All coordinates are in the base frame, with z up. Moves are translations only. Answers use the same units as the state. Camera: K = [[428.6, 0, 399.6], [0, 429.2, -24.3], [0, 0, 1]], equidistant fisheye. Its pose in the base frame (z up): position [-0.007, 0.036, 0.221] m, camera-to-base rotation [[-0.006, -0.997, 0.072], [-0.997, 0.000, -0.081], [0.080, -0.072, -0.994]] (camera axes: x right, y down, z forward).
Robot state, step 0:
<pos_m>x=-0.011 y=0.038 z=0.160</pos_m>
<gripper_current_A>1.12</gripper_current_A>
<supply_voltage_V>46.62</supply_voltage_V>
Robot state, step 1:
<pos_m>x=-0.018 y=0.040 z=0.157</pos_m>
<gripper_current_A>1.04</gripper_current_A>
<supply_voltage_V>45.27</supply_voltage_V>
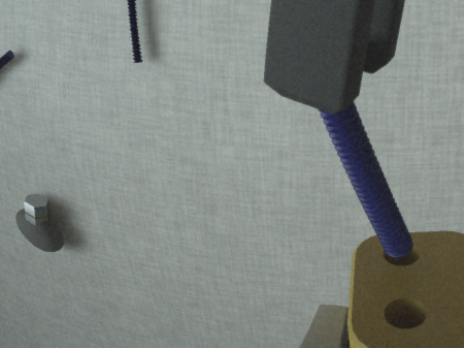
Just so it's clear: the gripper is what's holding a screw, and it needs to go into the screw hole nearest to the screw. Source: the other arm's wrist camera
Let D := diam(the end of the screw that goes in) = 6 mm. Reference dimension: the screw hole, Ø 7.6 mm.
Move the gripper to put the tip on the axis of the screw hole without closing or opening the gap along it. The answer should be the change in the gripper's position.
x=0.000 y=-0.001 z=-0.002

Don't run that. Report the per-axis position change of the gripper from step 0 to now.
x=-0.007 y=0.002 z=-0.003

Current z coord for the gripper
0.157
